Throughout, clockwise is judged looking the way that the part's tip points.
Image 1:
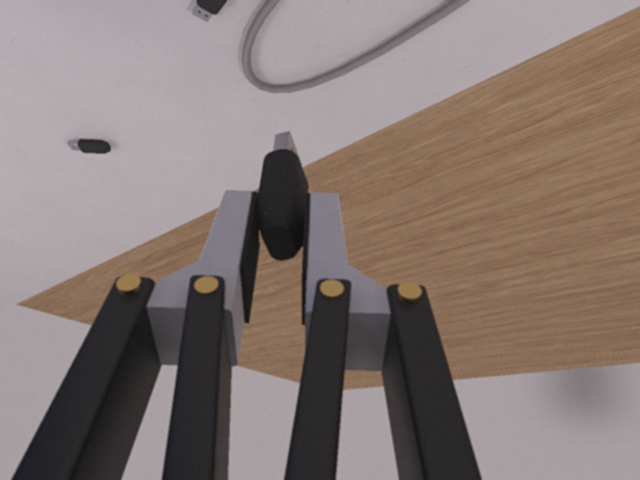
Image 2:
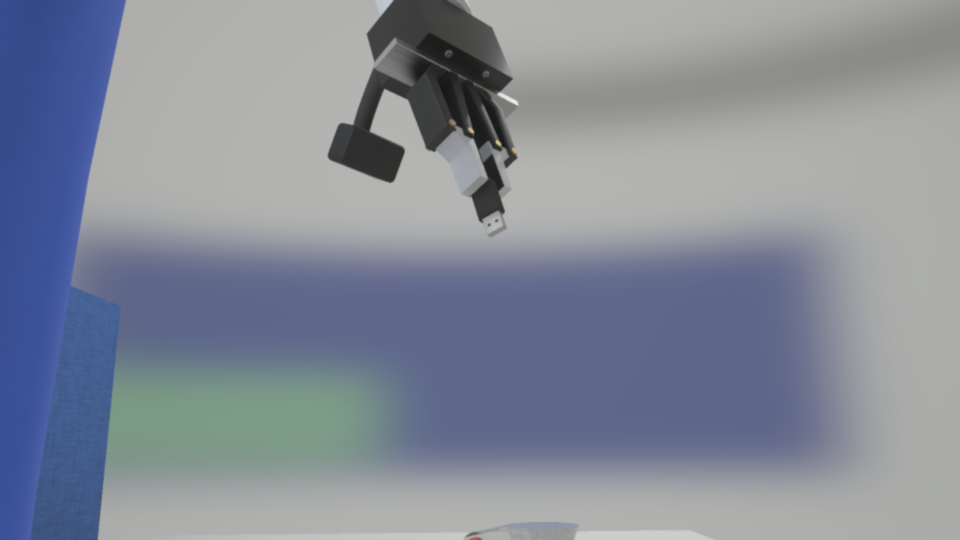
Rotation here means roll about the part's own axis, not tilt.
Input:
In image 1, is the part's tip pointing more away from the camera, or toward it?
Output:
away
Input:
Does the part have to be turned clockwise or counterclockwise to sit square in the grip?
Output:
clockwise
